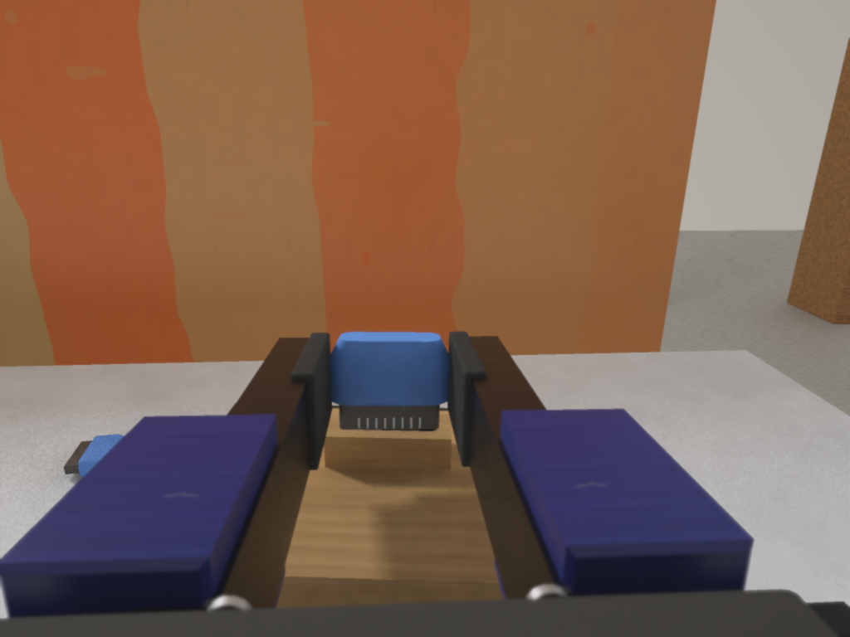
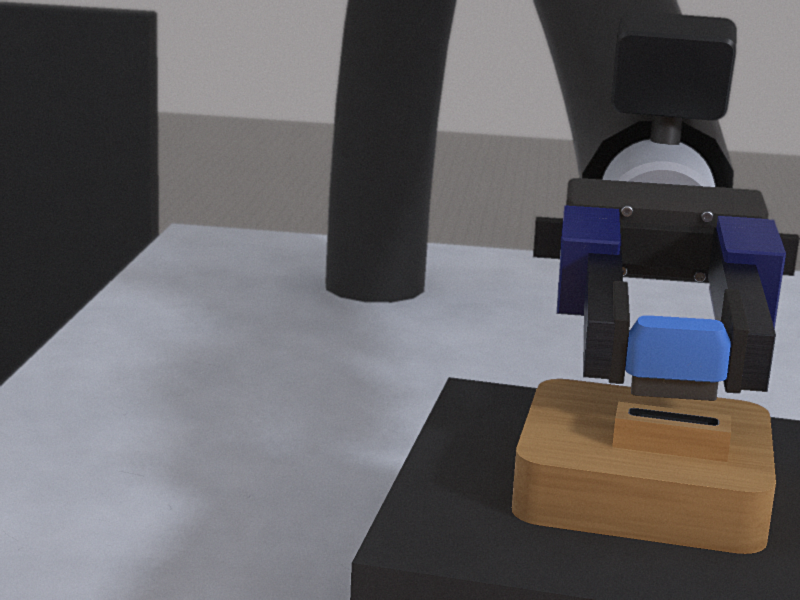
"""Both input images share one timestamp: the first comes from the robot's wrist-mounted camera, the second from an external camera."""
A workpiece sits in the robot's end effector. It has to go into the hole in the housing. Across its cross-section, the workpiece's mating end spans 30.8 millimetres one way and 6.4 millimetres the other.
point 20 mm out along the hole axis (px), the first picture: (388, 369)
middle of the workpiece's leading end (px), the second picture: (673, 394)

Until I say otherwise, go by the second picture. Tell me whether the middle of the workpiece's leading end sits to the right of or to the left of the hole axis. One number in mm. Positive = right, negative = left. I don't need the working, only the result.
-1
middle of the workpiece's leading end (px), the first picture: (389, 425)
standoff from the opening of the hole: 5 mm
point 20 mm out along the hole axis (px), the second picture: (679, 364)

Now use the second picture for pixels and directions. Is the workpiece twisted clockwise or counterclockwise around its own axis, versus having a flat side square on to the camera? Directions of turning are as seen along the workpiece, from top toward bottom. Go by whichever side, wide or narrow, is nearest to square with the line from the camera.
counterclockwise
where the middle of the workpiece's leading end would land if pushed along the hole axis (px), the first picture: (389, 439)
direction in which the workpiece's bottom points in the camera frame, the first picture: [-0.03, 0.97, 0.24]

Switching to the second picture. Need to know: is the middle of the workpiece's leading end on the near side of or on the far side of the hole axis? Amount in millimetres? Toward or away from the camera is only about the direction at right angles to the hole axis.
9 mm to the far side

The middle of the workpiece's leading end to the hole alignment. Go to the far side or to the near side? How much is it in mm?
9 mm to the near side
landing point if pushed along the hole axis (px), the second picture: (671, 407)
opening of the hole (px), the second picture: (673, 416)
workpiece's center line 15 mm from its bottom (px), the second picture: (677, 357)
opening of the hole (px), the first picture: (389, 424)
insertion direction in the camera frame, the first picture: [-0.01, 0.94, 0.34]

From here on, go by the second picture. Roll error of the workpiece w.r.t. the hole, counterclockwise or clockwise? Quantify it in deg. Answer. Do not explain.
5.2 deg counterclockwise

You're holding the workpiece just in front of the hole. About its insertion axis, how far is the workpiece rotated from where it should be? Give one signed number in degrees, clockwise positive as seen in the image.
-5.2°

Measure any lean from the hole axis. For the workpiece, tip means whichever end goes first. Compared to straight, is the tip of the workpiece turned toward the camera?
No

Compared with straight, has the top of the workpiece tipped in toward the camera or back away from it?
It has tipped 6.0 degrees in toward the camera.
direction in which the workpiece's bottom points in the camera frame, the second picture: [-0.01, 0.91, 0.41]
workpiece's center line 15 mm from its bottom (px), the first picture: (390, 380)

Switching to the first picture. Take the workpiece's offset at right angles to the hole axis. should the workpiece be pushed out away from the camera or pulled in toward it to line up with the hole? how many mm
pushed out away from the camera, 9 mm

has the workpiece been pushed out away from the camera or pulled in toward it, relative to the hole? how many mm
pulled in toward the camera, 9 mm
